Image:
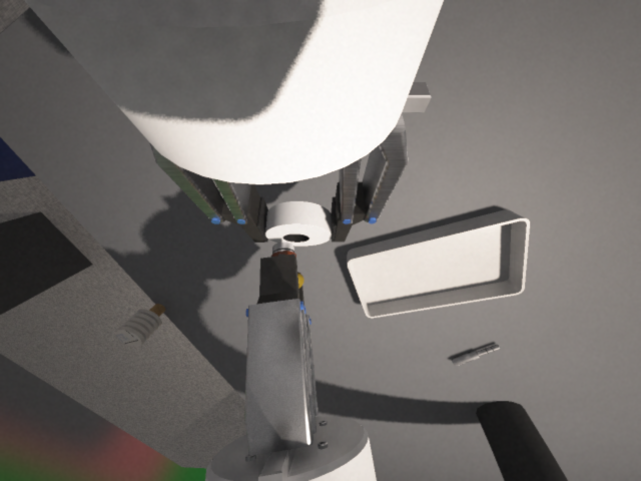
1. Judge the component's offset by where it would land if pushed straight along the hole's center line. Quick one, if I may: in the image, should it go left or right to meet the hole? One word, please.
right
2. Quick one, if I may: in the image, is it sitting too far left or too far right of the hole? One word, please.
left
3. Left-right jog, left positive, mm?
-10 mm
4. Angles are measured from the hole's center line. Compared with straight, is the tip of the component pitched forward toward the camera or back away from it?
The tip is pitched back away from the camera.
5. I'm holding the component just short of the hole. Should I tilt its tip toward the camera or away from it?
Toward the camera.
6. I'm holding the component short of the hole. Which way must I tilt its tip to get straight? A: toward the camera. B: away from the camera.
A
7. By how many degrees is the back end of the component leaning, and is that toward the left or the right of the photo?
5°, toward the right.
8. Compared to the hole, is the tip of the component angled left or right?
Left.
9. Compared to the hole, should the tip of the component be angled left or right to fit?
Right.
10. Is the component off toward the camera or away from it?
away
